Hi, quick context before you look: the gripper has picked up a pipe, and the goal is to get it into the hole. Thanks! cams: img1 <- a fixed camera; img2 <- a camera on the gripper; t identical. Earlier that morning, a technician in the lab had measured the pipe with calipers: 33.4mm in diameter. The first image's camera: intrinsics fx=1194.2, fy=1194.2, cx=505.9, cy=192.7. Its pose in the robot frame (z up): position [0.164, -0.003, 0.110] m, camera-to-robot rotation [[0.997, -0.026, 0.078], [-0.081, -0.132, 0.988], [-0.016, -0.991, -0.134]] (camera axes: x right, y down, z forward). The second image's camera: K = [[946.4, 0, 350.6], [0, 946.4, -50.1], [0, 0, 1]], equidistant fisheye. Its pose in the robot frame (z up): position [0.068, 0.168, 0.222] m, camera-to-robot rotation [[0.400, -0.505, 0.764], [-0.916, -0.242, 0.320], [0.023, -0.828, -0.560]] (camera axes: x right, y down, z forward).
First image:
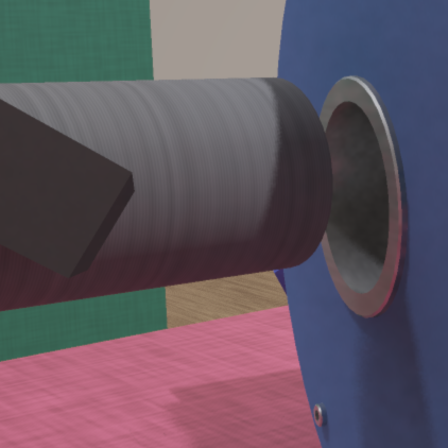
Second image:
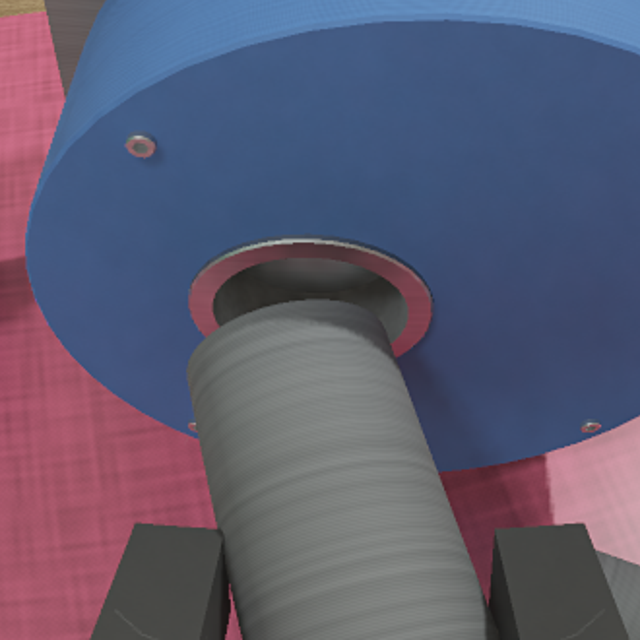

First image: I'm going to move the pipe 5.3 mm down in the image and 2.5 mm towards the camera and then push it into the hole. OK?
No. Swing the pipe's rear end 15° away from the camera, pivoting on its leading end. Then make that move, and push it straight in.
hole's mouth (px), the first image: (352, 197)
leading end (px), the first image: (277, 173)
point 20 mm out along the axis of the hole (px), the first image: (241, 206)
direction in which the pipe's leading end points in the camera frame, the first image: [0.73, -0.09, 0.68]
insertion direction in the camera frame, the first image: [0.88, -0.08, 0.46]
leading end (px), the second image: (288, 360)
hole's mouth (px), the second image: (310, 315)
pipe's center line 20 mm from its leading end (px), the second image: (317, 465)
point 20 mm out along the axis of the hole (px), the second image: (306, 414)
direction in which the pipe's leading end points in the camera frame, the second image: [-0.26, -0.53, 0.81]
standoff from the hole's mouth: 12.5 mm
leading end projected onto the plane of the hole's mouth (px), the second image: (291, 299)
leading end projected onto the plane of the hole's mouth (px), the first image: (345, 168)
